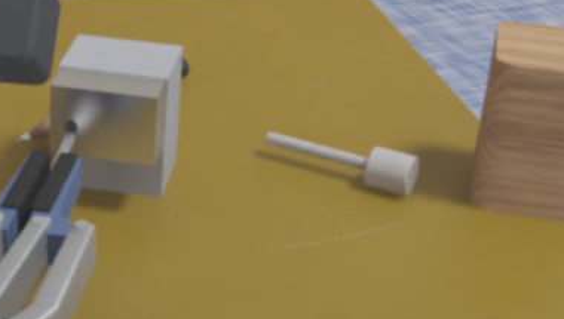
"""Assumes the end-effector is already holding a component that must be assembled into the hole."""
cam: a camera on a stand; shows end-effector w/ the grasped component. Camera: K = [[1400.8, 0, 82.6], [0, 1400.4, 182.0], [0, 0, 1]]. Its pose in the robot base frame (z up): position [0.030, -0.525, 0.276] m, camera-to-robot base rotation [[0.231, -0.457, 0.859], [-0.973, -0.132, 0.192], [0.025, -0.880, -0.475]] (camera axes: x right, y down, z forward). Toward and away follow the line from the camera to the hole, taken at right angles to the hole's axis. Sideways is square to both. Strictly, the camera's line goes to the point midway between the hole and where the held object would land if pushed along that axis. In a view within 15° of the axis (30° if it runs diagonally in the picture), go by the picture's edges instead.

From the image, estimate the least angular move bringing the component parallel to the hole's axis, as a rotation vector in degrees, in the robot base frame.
[0, 1, -2]
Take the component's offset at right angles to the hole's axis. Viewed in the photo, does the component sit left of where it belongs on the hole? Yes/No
No
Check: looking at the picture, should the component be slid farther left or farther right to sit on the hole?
Farther left
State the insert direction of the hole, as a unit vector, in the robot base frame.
[1.00, 0.00, 0.00]
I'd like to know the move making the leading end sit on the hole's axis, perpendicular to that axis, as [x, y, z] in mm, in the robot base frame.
[0.0, 0.4, 3.3]
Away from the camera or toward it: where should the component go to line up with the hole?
Toward it
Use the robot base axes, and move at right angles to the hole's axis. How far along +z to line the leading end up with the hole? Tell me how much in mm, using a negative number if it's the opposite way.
+3.3
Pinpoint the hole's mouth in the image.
[70, 126]
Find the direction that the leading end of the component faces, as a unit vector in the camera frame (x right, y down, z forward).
[0.20, -0.48, 0.86]
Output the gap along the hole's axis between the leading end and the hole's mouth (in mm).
2.6
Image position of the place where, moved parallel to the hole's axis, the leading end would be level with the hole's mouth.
[71, 134]
